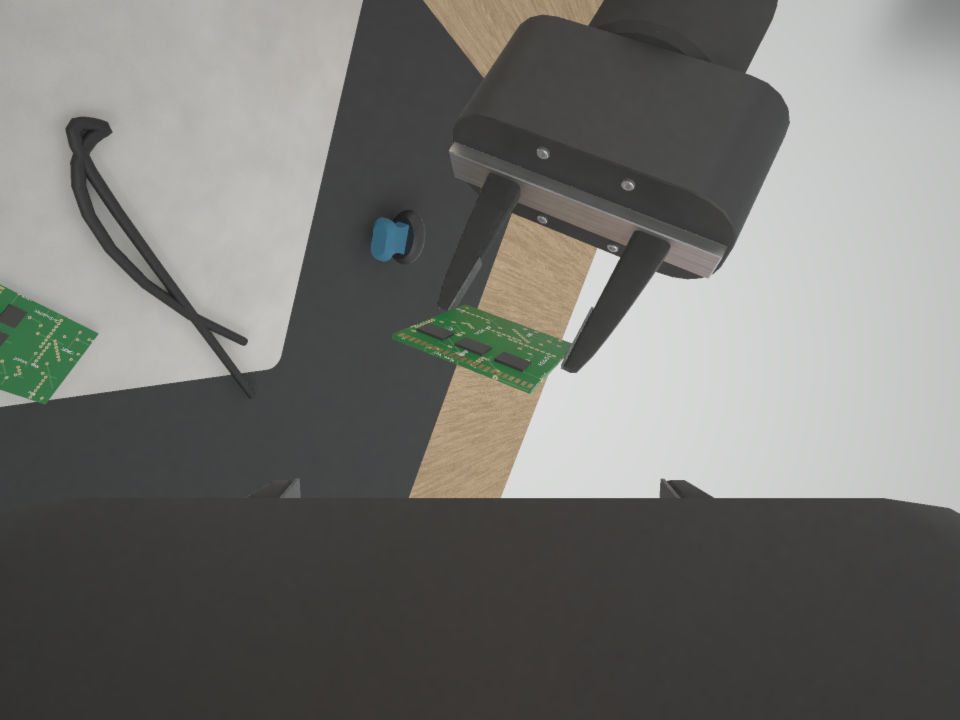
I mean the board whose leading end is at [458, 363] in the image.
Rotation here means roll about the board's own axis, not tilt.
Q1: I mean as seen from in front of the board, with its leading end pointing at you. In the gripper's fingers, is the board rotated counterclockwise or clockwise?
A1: counterclockwise
